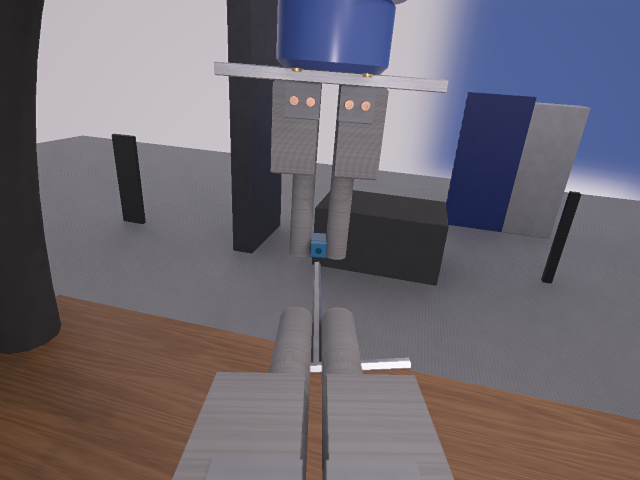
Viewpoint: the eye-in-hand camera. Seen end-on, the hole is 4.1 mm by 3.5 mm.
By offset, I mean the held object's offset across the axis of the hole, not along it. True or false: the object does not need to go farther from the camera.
True
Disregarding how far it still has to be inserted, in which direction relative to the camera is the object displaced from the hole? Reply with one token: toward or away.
away
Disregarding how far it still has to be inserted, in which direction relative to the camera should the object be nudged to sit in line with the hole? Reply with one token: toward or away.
toward
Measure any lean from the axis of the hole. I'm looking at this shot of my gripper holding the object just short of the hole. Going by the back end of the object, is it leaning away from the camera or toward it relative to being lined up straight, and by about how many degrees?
Away from the camera, 3°
